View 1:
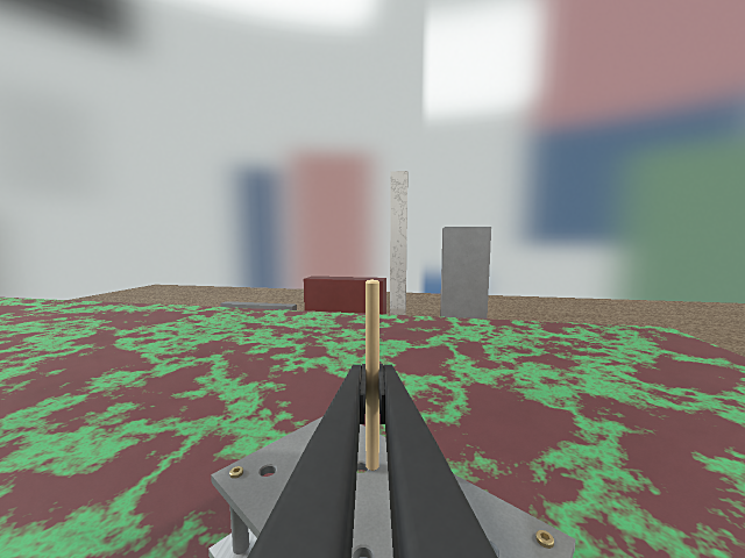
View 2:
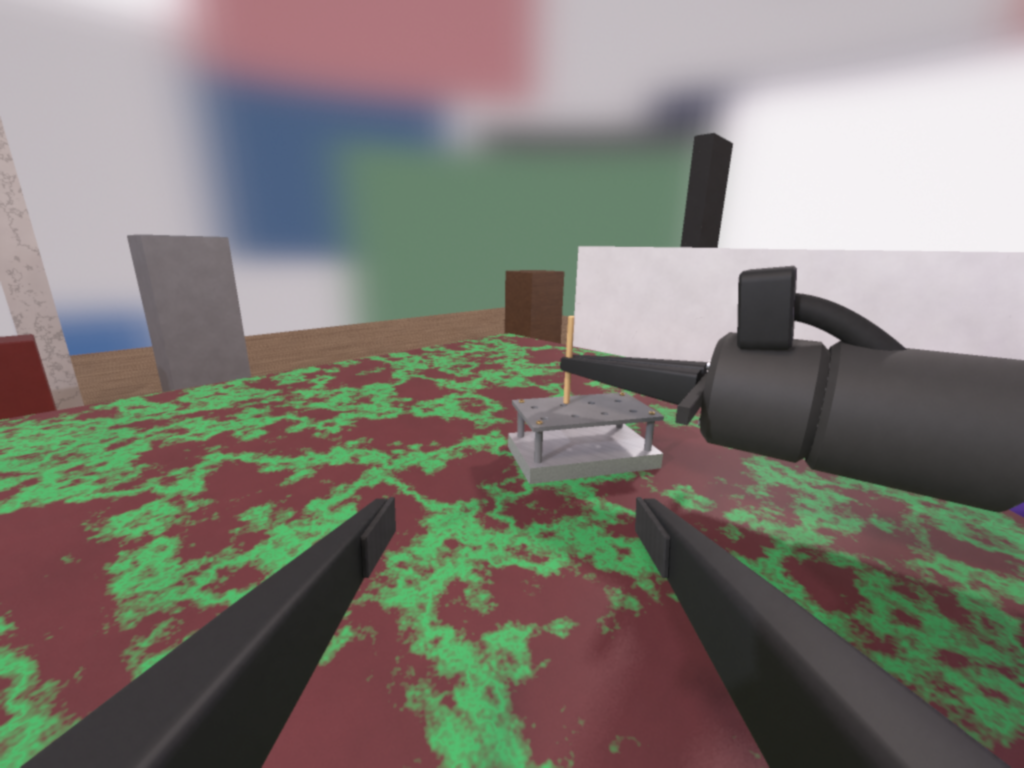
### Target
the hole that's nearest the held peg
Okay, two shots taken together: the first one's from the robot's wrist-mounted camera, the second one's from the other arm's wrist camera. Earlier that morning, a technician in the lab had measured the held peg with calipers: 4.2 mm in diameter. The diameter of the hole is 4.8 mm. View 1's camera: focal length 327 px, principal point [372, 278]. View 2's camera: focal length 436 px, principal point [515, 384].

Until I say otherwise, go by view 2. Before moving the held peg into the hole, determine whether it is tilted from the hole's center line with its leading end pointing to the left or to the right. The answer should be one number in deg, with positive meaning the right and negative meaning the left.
0
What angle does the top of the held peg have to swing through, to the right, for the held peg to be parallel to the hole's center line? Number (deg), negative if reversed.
0
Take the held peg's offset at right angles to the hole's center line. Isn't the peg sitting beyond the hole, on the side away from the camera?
Yes
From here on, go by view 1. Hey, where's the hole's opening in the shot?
[360, 466]
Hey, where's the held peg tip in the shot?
[372, 467]
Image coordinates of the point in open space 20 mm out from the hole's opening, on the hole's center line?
[360, 408]
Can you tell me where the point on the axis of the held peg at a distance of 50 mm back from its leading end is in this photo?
[372, 314]
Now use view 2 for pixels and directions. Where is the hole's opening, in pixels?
[563, 405]
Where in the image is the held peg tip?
[566, 403]
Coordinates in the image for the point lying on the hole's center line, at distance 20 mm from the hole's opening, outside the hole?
[565, 376]
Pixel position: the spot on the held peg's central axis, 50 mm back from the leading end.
[570, 331]
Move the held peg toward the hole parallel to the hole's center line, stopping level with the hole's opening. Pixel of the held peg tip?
[566, 403]
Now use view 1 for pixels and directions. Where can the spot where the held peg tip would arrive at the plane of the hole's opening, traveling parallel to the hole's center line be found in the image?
[372, 467]
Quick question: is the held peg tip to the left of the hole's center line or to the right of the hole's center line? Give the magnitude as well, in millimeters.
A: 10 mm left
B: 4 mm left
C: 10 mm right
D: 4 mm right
D
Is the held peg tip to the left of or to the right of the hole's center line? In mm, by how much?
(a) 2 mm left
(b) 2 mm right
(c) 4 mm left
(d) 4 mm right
d
